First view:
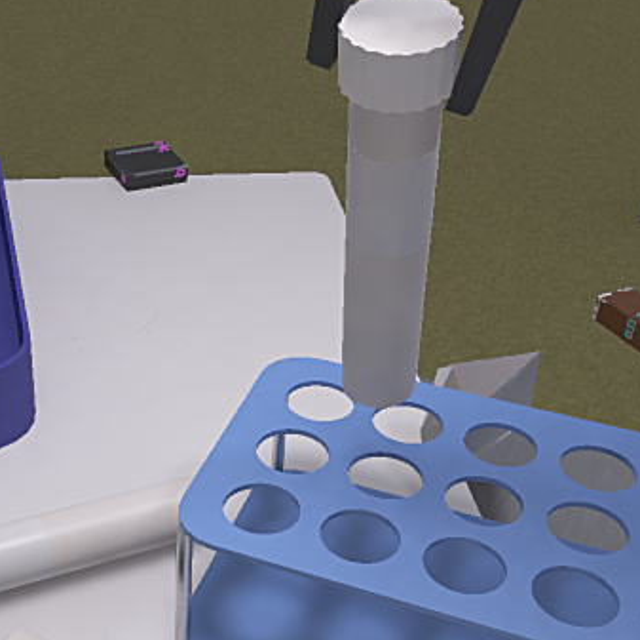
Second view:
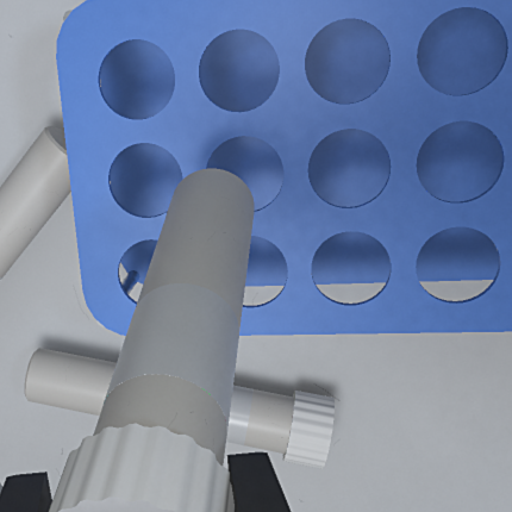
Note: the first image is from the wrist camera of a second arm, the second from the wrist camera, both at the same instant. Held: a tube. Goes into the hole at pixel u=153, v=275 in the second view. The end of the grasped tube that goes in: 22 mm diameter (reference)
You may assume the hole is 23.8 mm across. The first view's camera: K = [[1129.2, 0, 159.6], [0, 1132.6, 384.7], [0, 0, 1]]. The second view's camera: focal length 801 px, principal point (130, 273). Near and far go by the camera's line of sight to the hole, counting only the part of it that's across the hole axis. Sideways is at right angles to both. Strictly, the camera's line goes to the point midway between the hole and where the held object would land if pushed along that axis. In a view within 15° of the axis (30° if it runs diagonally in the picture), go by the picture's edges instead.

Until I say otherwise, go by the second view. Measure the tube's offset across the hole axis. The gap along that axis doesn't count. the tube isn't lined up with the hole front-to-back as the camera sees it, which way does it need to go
back, away from the camera
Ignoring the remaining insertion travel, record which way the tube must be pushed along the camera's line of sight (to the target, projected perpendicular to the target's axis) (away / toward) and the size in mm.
Away, 37.9 mm
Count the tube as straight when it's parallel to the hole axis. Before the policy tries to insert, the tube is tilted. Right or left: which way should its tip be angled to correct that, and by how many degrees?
Right, 6.9 degrees
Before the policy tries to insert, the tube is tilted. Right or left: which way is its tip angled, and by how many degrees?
Left, 6.9 degrees
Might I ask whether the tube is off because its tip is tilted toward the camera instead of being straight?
Yes
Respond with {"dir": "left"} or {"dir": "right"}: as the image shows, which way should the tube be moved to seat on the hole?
{"dir": "left"}
